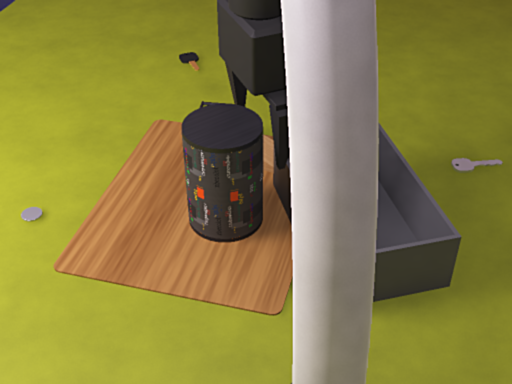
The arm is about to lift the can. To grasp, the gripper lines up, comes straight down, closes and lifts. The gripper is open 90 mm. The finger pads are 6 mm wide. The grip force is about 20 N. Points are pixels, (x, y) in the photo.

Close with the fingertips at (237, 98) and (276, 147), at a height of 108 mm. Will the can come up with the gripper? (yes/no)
no
